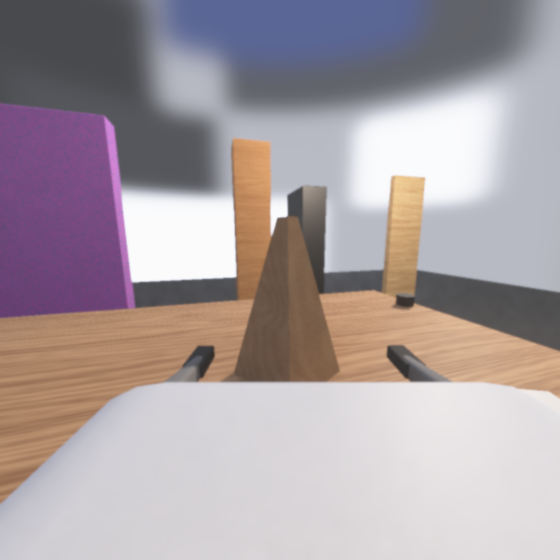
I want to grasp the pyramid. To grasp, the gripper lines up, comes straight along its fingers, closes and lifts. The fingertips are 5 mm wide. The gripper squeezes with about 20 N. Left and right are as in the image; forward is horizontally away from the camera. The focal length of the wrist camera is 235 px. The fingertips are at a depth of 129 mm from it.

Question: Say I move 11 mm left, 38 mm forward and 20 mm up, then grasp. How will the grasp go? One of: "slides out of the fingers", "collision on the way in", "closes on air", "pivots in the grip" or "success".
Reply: slides out of the fingers

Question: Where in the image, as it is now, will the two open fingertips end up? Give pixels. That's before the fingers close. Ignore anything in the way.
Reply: [212, 298] and [348, 298]

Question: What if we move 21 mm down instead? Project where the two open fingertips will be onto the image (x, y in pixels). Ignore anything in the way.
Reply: [216, 386] and [383, 386]
